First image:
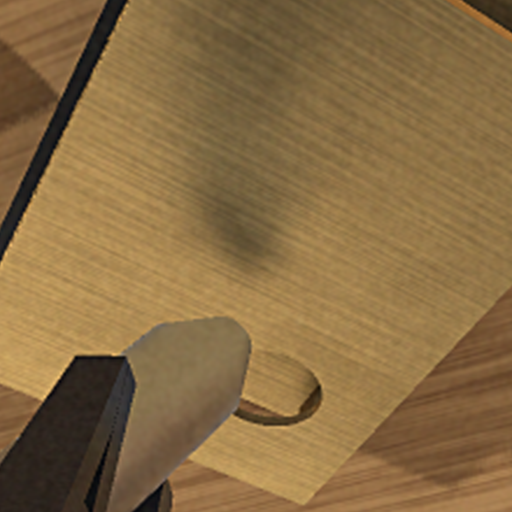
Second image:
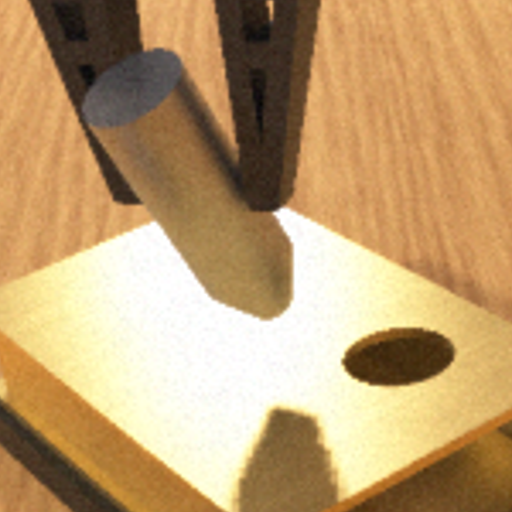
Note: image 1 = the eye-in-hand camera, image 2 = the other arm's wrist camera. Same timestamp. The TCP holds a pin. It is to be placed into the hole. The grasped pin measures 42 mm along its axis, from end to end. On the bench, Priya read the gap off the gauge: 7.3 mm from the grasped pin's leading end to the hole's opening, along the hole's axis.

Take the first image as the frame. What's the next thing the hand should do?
Tilt the pin's rear end 24.1 degrees right and 3.8 degrees away from the camera, pivoting on its tip. Shift the pin 5.9 mm right and 16.5 mm away from the camera. Then guide it straight in.
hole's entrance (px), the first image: (265, 389)
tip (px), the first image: (230, 337)
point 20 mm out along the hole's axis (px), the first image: (240, 503)
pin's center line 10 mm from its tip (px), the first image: (182, 380)
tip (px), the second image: (273, 303)
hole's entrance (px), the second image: (398, 356)
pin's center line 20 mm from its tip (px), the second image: (209, 207)
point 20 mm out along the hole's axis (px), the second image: (385, 226)
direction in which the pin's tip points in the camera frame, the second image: [0.26, 0.60, 0.76]
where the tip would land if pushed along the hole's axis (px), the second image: (280, 348)
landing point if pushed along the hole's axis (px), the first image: (240, 297)

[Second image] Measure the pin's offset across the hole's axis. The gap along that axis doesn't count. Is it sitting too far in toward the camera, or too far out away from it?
Too far out away from it

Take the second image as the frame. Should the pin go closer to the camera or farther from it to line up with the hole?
Closer
